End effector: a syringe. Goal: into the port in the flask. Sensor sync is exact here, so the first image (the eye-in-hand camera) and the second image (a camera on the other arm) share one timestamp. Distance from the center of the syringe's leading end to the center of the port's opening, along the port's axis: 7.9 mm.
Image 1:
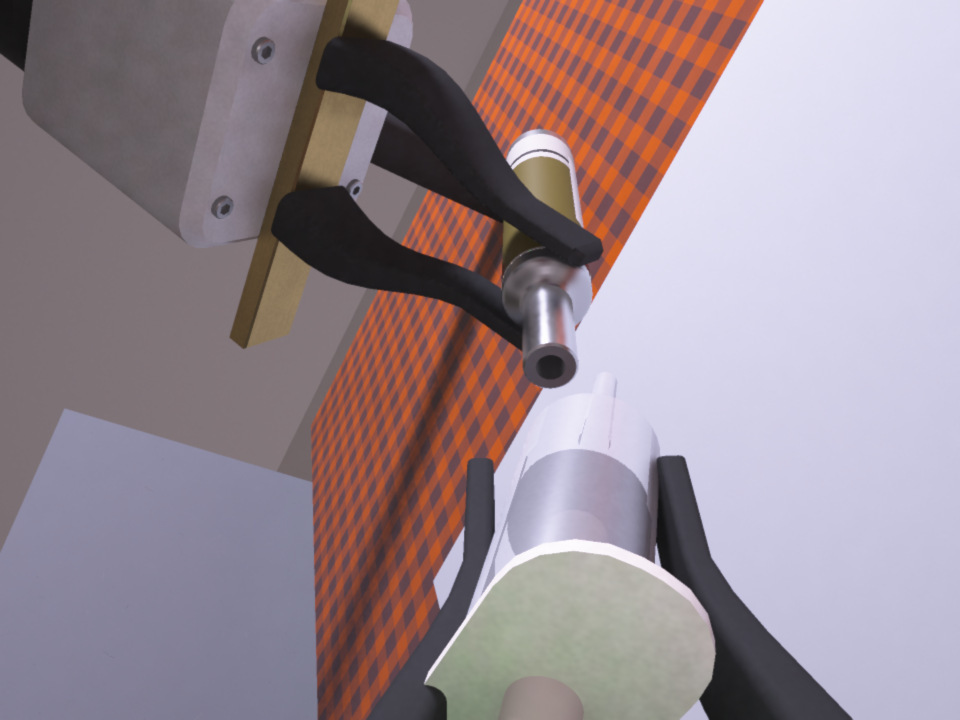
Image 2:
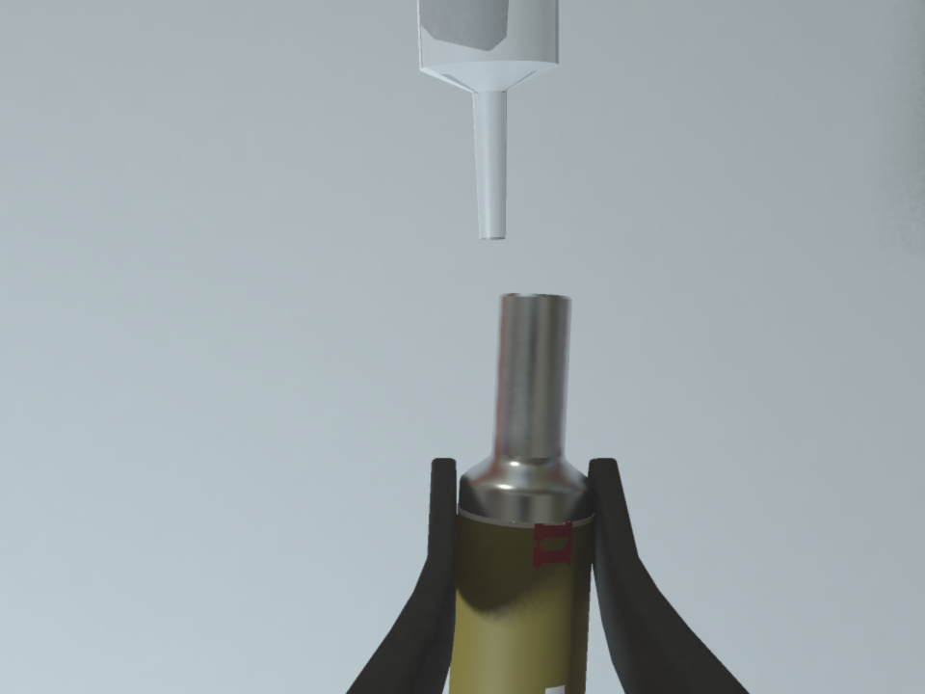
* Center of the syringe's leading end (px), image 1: [605, 382]
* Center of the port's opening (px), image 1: [550, 367]
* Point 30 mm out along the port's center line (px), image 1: [557, 488]
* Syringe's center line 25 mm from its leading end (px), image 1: [590, 463]
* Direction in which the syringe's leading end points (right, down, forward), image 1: [0.21, -0.41, 0.89]
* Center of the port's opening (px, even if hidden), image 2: [535, 295]
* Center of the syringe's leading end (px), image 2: [492, 238]
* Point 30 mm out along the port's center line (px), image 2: [546, 62]
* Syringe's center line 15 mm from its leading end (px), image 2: [490, 125]
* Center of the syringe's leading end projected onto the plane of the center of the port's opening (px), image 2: [490, 296]
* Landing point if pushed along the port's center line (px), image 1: [601, 355]
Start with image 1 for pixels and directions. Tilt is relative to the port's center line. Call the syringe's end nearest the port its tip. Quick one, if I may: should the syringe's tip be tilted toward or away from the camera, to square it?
Toward
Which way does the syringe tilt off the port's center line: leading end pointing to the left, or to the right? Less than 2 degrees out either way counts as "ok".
Right
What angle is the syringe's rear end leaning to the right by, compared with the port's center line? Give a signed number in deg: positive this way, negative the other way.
-8.8
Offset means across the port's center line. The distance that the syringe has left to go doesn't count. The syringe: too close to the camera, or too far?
Too close
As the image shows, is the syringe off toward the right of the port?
Yes
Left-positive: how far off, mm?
-9 mm
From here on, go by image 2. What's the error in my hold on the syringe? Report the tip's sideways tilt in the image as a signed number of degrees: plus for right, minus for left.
3.5°
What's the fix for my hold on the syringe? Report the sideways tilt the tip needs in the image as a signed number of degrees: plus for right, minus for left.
-3.5°
